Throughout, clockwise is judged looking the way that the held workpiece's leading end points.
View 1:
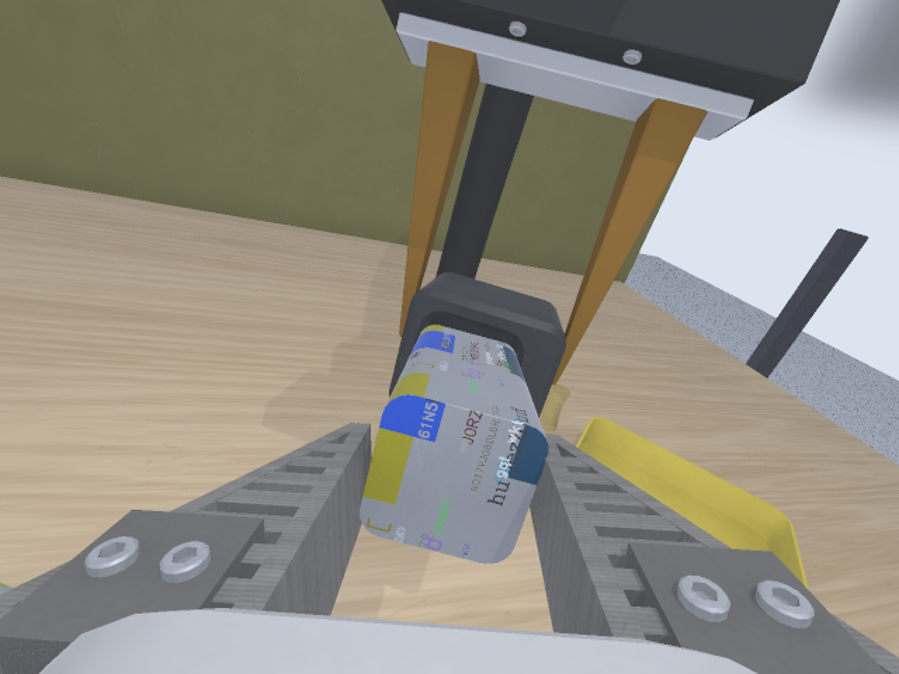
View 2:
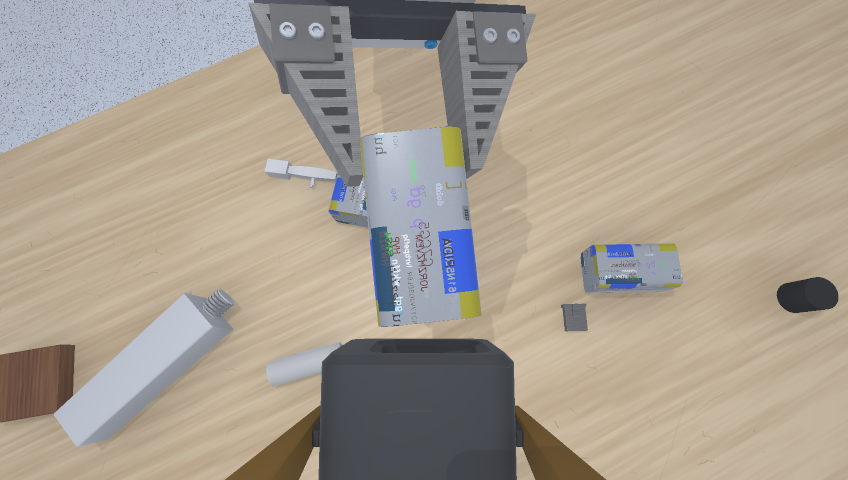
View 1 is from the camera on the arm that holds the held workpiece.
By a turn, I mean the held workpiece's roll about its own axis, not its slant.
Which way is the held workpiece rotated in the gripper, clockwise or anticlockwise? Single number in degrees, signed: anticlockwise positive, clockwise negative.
-12.7
